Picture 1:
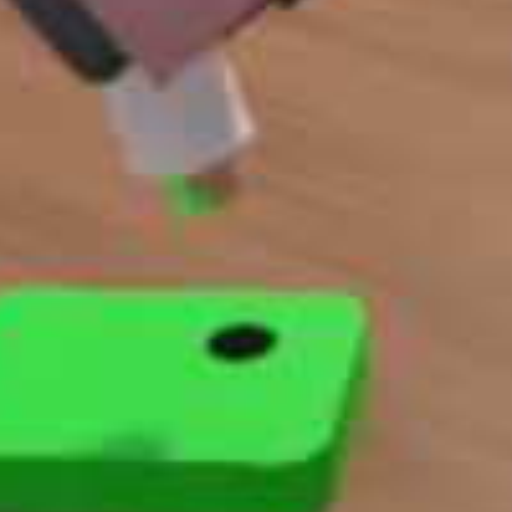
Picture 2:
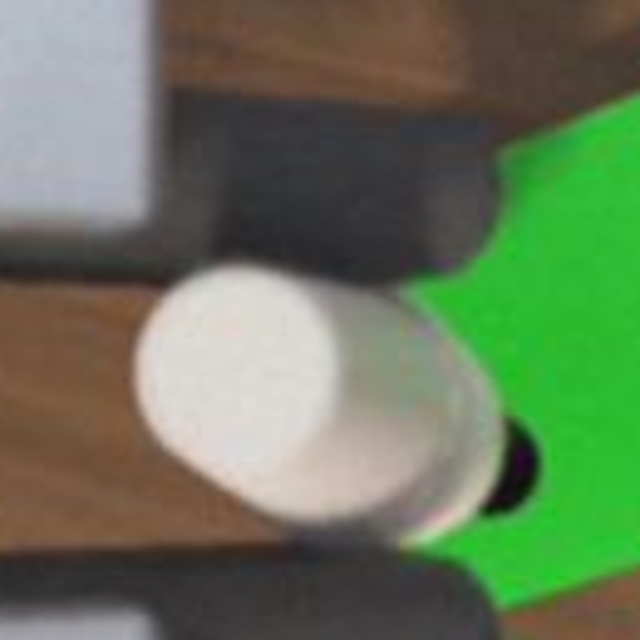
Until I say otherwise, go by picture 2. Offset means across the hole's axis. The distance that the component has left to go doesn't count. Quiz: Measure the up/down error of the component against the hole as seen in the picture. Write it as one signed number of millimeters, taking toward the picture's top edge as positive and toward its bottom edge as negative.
+2.5 mm

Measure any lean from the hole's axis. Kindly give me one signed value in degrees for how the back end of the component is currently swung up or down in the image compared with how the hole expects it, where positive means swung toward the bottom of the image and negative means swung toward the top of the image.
-3°

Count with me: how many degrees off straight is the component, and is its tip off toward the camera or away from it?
13 degrees, away from the camera.

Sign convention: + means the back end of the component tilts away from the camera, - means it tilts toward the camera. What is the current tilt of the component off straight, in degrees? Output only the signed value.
-13
